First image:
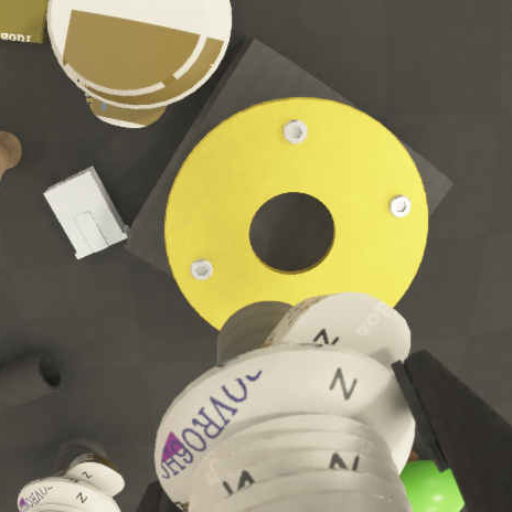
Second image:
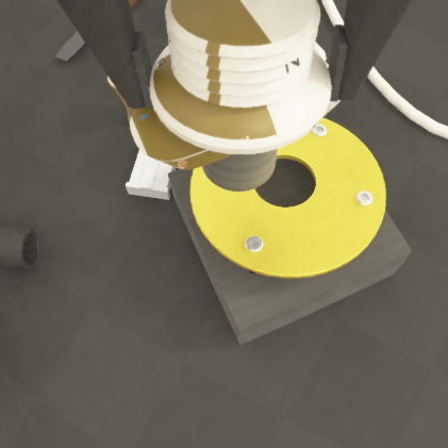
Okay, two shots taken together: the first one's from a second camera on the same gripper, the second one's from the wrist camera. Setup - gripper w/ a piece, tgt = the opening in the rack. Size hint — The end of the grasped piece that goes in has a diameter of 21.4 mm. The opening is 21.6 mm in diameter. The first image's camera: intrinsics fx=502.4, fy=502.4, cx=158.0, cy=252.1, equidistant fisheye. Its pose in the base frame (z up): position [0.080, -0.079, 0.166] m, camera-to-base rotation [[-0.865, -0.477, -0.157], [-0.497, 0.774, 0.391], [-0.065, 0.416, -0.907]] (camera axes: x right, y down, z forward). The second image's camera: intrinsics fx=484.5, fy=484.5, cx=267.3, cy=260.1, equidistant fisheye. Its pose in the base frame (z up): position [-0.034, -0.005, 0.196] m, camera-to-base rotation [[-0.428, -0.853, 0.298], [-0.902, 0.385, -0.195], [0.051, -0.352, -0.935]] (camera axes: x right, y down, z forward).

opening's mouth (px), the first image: x=292, y=234
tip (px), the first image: x=265, y=342
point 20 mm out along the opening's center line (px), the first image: x=304, y=268
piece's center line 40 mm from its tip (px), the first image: x=291, y=482
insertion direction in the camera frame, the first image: [0.13, -0.38, 0.92]
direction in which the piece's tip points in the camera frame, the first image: [0.08, -0.38, 0.92]
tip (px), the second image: x=238, y=161
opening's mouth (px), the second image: x=284, y=180
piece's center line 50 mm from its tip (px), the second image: x=242, y=27
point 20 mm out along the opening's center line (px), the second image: x=287, y=144
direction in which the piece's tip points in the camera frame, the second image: [-0.06, 0.39, 0.92]
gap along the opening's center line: 23 mm
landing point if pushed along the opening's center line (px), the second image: x=240, y=203
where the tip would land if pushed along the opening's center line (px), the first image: x=260, y=292

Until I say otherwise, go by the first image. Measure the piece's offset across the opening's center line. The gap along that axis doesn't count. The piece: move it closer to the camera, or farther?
Closer

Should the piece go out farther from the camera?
No

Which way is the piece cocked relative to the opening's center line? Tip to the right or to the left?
left
